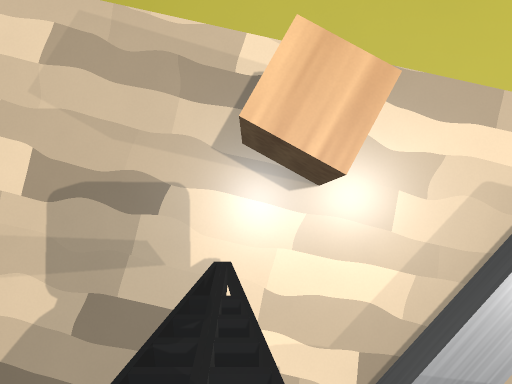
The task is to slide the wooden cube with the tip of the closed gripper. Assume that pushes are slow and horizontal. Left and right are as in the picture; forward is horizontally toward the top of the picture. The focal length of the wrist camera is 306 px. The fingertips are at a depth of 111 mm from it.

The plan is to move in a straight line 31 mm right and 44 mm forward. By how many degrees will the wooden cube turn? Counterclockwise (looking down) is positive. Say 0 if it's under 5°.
12

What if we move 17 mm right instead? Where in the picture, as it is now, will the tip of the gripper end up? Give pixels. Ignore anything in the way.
(270, 271)

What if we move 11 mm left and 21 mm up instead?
(179, 286)
